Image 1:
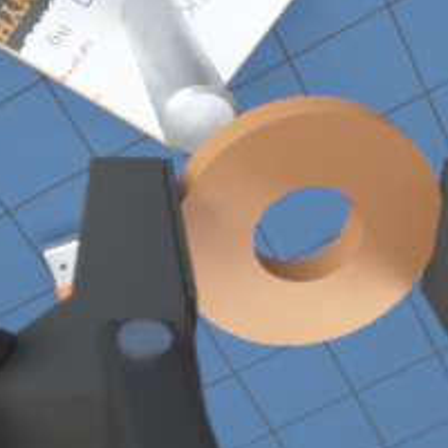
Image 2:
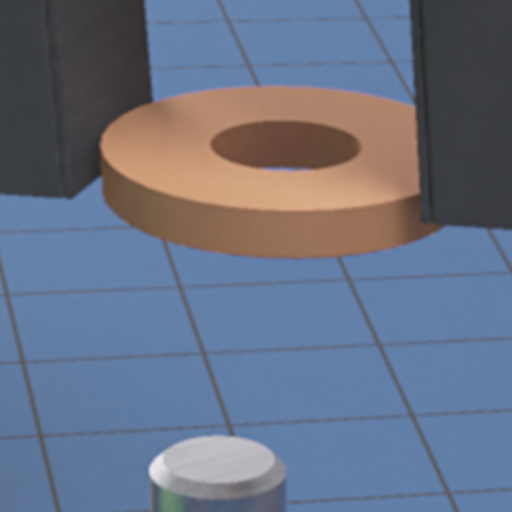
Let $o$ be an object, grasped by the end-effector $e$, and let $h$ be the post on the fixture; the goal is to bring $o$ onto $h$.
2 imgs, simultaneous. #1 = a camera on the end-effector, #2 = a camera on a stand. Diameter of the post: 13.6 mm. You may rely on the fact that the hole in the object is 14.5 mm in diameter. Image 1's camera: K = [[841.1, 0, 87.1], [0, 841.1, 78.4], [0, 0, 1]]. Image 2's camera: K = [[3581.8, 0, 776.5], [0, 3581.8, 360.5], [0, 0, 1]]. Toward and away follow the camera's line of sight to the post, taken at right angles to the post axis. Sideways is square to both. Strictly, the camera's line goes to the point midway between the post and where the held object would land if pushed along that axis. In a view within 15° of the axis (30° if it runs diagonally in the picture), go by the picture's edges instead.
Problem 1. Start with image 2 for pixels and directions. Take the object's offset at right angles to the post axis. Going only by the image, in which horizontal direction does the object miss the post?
Rightward
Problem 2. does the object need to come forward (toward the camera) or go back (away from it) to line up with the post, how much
back, 2.0 mm
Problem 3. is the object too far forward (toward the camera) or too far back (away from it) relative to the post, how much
too far forward, 2.0 mm
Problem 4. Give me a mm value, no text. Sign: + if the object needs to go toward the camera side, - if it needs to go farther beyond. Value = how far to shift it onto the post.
-2.0
